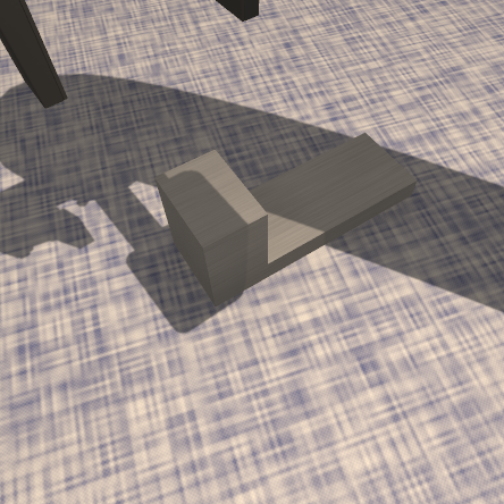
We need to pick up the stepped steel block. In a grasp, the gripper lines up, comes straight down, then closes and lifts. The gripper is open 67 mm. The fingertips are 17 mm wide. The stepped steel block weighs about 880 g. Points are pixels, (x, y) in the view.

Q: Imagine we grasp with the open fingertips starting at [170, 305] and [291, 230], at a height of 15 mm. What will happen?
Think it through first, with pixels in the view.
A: Way in: clear.
The fingers overlap it by 36 mm from their tips.
Width at the pads: 30 mm
Once gripped, the pads press on it head-on.
Weight: about 880 g
Center of mass: [264, 216], 32 mm horizontally from the middle of where it's gripped
The pads can hold that.
Answer: It's held firmly, and lifts cleanly.
